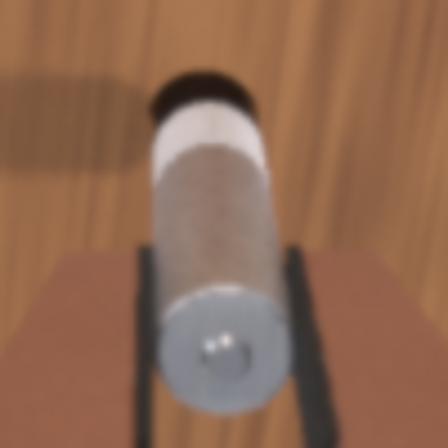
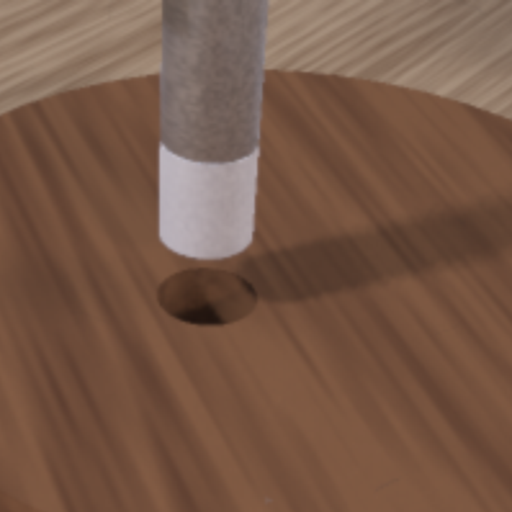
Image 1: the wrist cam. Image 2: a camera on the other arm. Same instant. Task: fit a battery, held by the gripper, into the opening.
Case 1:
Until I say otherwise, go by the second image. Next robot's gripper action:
It's lined up and straight, so push it straight in.
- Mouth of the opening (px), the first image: (202, 123)
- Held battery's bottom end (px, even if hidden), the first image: (207, 153)
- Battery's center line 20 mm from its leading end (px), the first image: (214, 230)
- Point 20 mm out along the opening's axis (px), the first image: (208, 193)
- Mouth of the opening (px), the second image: (207, 296)
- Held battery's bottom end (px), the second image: (205, 235)
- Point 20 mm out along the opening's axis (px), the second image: (214, 136)
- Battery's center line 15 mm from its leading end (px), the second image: (210, 109)
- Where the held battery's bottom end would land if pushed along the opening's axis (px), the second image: (203, 294)
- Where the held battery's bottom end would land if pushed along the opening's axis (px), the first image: (205, 128)
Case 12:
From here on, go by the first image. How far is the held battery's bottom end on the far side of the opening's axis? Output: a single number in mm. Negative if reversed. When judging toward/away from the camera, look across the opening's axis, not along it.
0.5
